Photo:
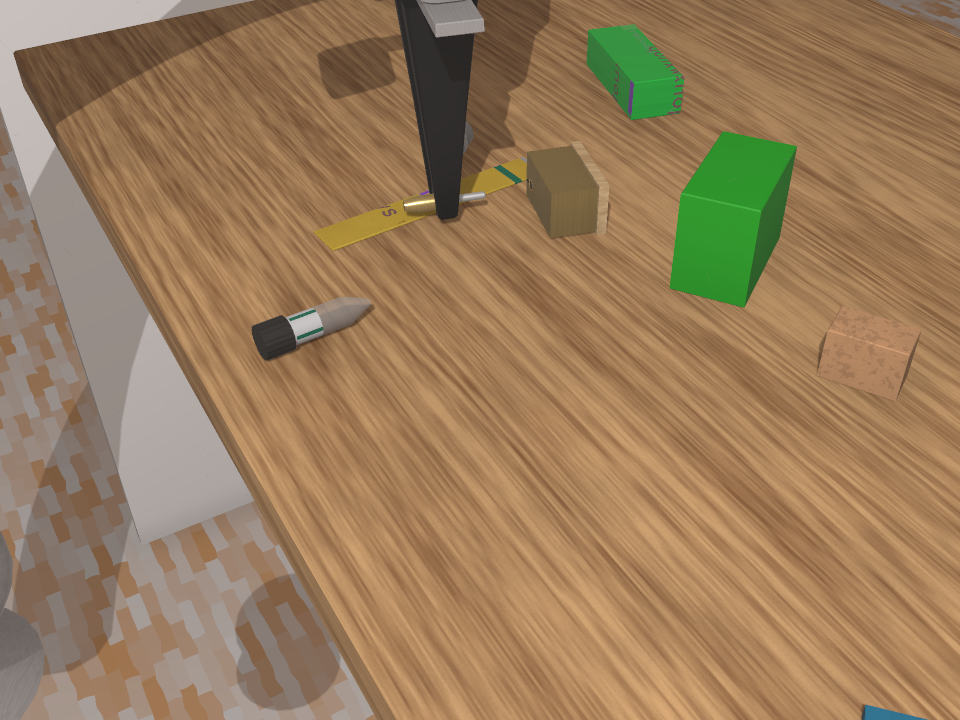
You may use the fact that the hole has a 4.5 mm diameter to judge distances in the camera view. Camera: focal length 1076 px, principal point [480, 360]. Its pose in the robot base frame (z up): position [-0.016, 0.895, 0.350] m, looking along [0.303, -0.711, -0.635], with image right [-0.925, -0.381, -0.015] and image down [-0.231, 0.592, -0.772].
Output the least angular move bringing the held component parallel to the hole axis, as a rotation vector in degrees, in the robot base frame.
[0, 0, 0]
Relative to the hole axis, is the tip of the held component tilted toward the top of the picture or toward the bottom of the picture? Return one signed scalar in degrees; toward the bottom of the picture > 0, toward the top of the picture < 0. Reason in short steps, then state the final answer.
Tip at [484, 194]
30 mm back along its center line: [429, 202]
If it were straight, that would be at [429, 202]
The difference has a component of 0.0 px toward the bottom of the picture
At about 1.92 px/mm, that's 0.0 / 1.92 = 0.0 mm
Its rear end leans asin(0.0 / 30) = 0° that way
Answer: 0
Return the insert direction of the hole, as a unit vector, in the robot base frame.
[-0.81, -0.59, 0.00]
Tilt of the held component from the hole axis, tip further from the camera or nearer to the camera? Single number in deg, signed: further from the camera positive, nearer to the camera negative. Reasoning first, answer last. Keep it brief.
If it were straight, the held component would be seen about 78° from end-on
It's seen about 78° from end-on
Its rear end leans 78 - 78 = 0°
Answer: 0
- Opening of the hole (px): [530, 185]
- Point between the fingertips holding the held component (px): [444, 208]
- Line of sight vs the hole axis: 76°
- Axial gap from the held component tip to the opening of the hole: 26.0 mm
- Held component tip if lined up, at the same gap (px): [483, 191]
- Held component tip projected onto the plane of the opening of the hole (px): [531, 188]
